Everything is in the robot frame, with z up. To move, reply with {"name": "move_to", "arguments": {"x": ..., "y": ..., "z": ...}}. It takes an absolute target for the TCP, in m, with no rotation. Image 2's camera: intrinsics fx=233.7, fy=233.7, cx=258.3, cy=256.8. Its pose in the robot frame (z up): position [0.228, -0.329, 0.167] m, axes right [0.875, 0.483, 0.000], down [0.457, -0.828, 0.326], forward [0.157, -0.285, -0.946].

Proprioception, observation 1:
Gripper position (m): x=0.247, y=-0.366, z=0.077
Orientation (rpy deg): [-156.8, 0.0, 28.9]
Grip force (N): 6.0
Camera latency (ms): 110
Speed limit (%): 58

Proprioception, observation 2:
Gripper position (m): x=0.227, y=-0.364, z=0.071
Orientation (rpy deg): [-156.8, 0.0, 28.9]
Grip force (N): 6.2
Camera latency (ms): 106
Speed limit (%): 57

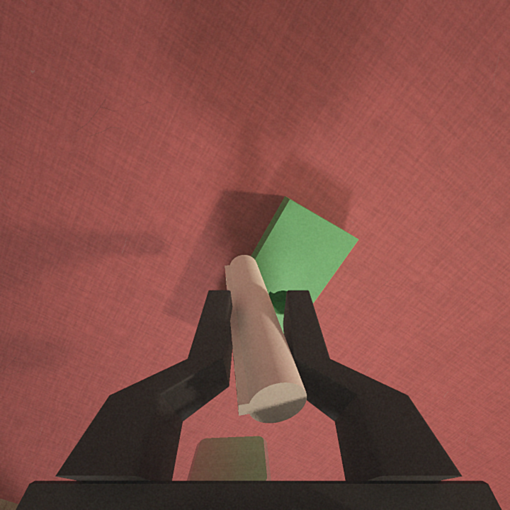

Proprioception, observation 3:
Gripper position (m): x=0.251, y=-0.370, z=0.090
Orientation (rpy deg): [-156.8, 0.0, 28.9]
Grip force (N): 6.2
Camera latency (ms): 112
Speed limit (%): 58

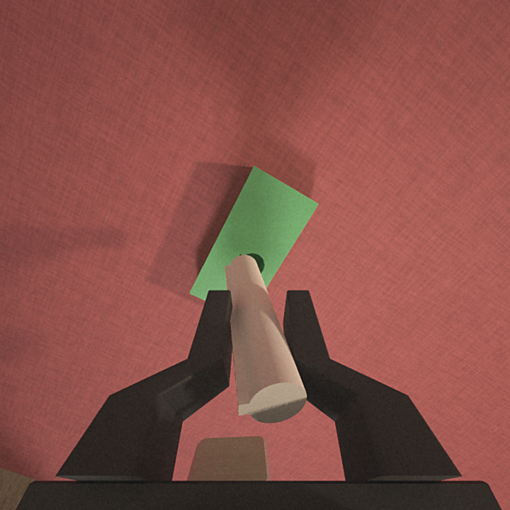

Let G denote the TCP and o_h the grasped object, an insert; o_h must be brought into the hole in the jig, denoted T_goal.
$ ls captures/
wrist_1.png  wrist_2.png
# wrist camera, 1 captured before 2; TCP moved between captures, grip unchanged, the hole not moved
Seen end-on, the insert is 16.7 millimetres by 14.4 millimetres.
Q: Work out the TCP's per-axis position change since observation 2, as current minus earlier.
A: x=0.024, y=-0.006, z=0.019

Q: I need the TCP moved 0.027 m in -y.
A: {"name": "move_to", "arguments": {"x": 0.251, "y": -0.397, "z": 0.090}}
